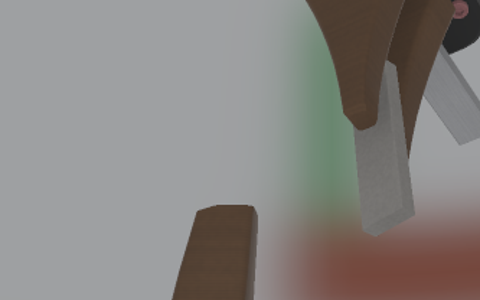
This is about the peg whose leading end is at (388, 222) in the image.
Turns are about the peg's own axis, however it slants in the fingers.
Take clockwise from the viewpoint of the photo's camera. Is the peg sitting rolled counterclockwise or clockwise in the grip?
Counterclockwise
